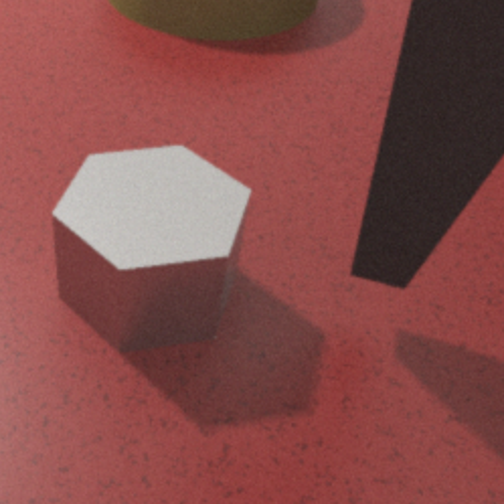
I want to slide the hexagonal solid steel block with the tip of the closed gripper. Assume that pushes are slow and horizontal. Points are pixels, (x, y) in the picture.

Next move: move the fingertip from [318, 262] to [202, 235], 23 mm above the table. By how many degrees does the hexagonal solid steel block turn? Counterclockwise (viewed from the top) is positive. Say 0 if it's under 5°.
0
